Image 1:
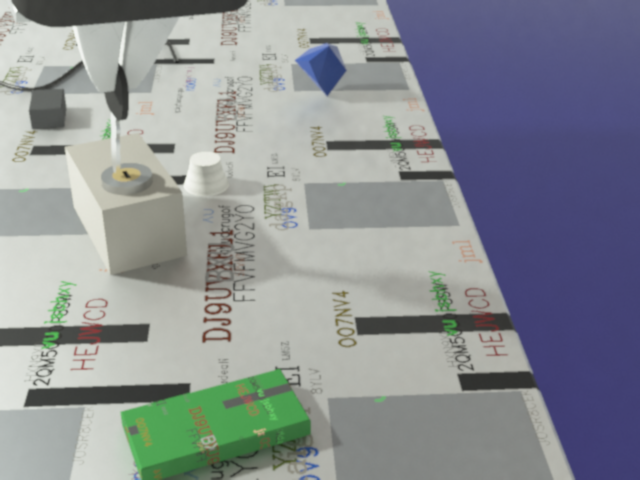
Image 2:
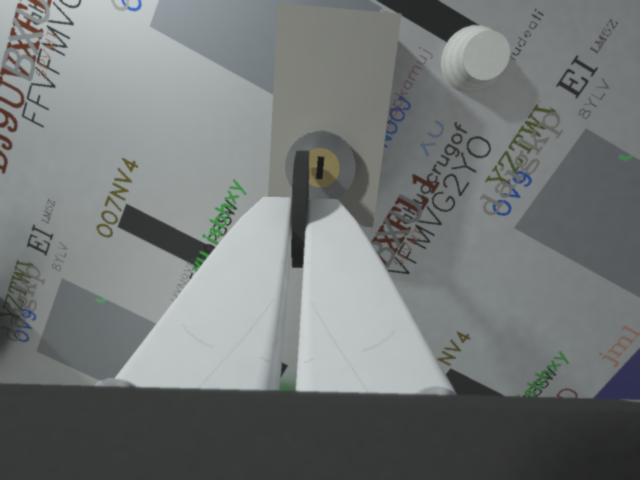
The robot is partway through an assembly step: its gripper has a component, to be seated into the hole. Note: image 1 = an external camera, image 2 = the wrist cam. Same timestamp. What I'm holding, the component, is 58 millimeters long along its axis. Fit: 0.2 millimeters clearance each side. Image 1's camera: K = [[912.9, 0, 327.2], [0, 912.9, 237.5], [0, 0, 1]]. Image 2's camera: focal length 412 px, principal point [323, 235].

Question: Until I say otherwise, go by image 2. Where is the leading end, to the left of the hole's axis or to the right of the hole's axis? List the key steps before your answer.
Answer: Leading end at [306, 165], hole at [320, 167]
Gap along the axis ≈ 2.1 mm
Pushed straight in, it lands at [307, 164]
Its miss has a component of 12.7 px to the left
Scale that way ≈ 2.86 px/mm
Offset = 12.7 / 2.86 = 4.4 mm
So: Left

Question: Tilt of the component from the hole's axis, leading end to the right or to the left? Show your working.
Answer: Leading end at [306, 165]
50 mm back along its center line: [300, 215]
If it were straight, that would be at [285, 196]
The difference has a component of 14.5 px to the right
At about 4.31 px/mm, that's 14.5 / 4.31 = 3.4 mm
Its back end leans asin(3.4 / 50) = 4° that way, so its leading end points to the left
So: Left

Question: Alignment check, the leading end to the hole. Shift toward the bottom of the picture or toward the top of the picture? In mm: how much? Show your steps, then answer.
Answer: Leading end at [306, 165], hole at [320, 167]
Gap along the axis ≈ 2.1 mm
Pushed straight in, it lands at [307, 164]
Its miss has a component of 3.7 px toward the top of the picture
Scale that way ≈ 2.88 px/mm
Offset = 3.7 / 2.88 = 1.3 mm
So: Down, 1.3 mm

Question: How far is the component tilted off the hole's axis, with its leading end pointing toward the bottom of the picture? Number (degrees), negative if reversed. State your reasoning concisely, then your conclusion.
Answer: Leading end at [306, 165]
50 mm back along its center line: [300, 215]
If it were straight, that would be at [285, 196]
The difference has a component of 19.5 px toward the bottom of the picture
At about 4.23 px/mm, that's 19.5 / 4.23 = 4.6 mm
Its back end leans asin(4.6 / 50) = 5° that way, so its leading end points toward the top of the picture
So: -5
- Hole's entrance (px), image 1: [126, 174]
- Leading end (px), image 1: [116, 171]
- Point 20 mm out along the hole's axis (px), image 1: [122, 138]
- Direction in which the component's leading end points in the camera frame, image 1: [-0.13, 0.81, 0.57]
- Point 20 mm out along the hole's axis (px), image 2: [315, 177]
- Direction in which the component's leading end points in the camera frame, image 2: [-0.01, -0.39, 0.92]
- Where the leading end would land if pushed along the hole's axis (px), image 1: [116, 175]
